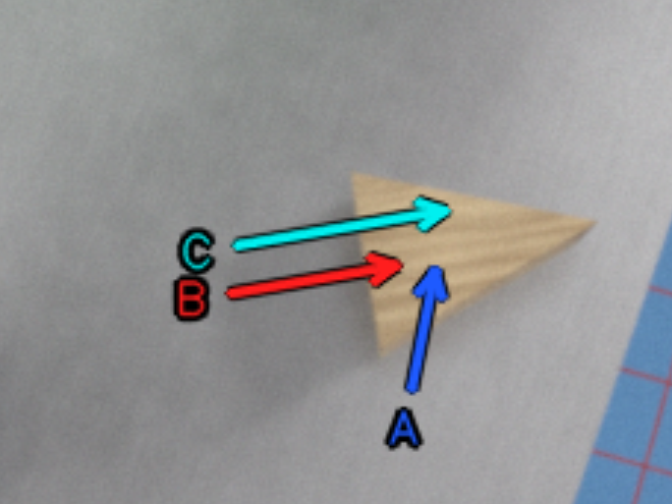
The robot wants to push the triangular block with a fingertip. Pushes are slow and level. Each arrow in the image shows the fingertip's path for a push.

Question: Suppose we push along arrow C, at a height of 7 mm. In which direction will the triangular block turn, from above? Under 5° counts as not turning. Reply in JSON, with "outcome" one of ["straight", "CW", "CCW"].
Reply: {"outcome": "CW"}
